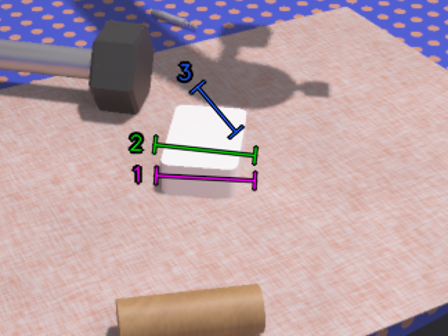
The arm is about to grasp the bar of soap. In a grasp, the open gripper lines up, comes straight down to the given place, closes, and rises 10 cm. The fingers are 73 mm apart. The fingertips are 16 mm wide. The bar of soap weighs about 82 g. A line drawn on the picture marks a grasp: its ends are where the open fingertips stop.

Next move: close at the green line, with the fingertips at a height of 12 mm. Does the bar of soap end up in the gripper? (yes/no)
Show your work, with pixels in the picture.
Open fingertips: (155, 144) and (255, 155)
Way in: clear.
The fingers overlap it by 12 mm from their tips.
Width at the pads: 53 mm
Once gripped, the pads press on it head-on.
Weight: about 82 g
Center of mass: (205, 149), 0 mm horizontally from the middle of where it's gripped
The pads can hold that.
Answer: yes
